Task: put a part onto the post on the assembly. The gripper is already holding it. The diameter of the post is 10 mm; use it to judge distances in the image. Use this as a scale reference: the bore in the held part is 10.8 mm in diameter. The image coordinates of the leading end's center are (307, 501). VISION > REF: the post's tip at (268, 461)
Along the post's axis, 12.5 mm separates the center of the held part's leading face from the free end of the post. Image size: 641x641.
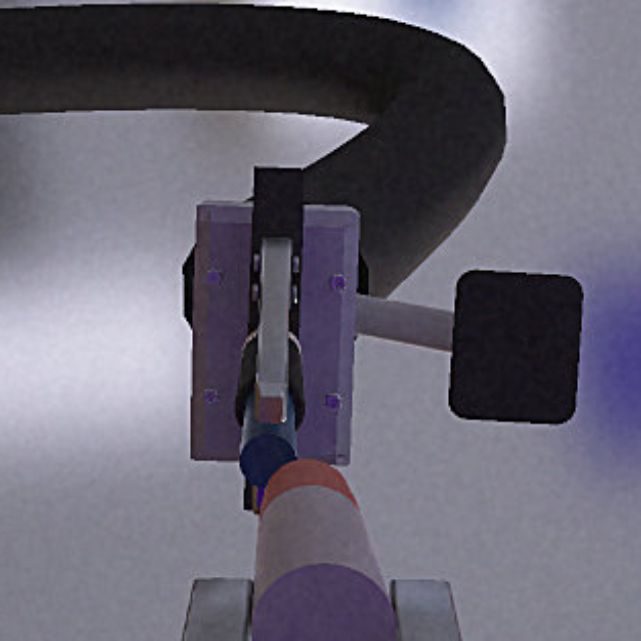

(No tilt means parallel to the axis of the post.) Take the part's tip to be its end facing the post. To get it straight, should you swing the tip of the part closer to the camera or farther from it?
closer
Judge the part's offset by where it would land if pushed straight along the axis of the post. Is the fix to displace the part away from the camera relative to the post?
No
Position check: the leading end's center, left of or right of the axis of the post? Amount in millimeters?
6.5 mm right
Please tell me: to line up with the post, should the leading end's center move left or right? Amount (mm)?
6.5 mm left
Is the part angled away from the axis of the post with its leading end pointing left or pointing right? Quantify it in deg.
0 degrees
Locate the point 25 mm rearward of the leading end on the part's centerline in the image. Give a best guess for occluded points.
(311, 537)
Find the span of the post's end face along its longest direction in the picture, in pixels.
58
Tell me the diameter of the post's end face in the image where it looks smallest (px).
55
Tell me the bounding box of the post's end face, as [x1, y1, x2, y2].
[239, 434, 296, 488]
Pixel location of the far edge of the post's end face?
(268, 489)
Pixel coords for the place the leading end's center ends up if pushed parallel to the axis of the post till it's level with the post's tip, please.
(305, 479)
